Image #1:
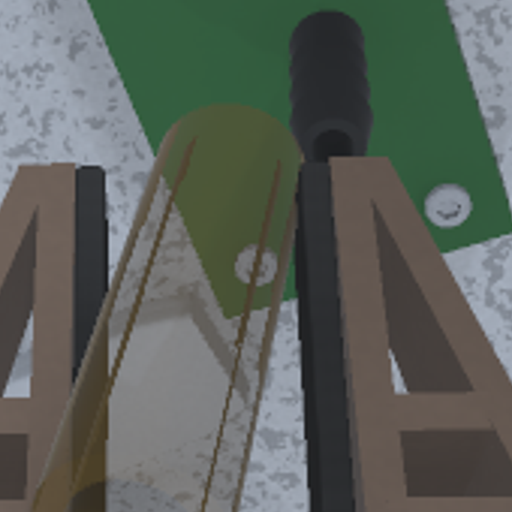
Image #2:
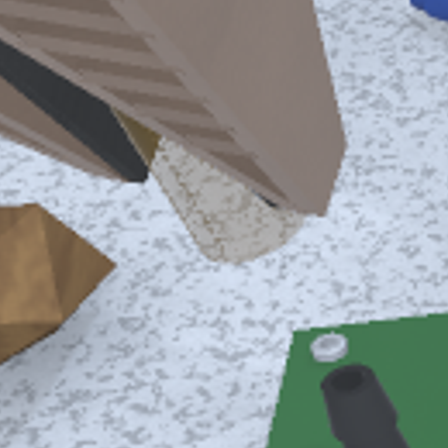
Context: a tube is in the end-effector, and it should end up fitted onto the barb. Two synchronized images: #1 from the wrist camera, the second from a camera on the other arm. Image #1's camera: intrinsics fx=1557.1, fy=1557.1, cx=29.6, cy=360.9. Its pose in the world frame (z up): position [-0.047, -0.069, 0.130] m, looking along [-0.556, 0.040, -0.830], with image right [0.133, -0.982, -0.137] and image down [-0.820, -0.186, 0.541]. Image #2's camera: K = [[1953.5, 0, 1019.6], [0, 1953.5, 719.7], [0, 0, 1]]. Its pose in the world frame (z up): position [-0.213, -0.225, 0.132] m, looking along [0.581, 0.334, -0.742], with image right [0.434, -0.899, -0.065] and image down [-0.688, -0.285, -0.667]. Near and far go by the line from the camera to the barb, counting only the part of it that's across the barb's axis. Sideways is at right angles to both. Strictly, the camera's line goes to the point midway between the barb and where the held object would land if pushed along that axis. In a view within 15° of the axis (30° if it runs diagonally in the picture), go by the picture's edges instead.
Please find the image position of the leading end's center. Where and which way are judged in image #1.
x=231, y=168
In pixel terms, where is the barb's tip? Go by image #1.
x=332, y=149
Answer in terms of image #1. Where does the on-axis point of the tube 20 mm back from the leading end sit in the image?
x=188, y=322
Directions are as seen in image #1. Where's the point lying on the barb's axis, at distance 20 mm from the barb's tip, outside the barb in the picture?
x=339, y=266
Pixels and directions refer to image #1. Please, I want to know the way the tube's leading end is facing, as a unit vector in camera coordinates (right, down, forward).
[0.24, -0.60, 0.77]
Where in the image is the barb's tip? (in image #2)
x=347, y=380
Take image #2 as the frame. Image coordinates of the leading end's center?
x=255, y=229
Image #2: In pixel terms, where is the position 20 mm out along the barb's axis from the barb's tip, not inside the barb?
x=281, y=214
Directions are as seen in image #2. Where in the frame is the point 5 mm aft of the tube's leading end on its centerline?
x=230, y=188
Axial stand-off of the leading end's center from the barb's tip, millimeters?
14 mm
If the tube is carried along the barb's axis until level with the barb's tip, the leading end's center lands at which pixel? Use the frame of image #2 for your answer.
x=302, y=343
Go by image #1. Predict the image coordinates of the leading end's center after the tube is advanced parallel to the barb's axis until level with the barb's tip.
x=236, y=93
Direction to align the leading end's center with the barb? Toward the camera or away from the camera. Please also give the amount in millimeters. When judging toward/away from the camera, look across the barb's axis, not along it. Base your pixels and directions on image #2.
Toward, 9 mm
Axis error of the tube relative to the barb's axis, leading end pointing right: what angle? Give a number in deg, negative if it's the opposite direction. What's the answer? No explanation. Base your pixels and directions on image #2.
8
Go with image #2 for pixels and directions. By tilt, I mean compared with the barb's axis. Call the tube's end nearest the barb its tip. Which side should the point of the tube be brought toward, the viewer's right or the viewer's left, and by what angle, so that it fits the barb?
The viewer's left, 8°
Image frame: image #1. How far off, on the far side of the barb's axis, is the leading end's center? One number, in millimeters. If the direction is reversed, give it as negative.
-5
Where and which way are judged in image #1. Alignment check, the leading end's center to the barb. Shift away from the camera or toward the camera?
Away
